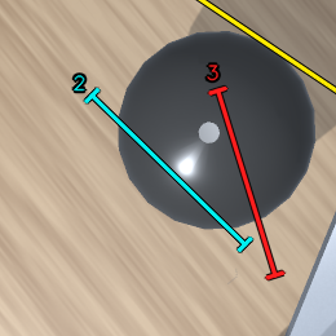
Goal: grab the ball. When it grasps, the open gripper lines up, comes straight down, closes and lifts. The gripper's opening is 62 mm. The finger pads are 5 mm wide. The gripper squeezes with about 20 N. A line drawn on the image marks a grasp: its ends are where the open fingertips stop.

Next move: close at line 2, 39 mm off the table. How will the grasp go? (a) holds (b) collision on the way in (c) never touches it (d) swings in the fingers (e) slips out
e
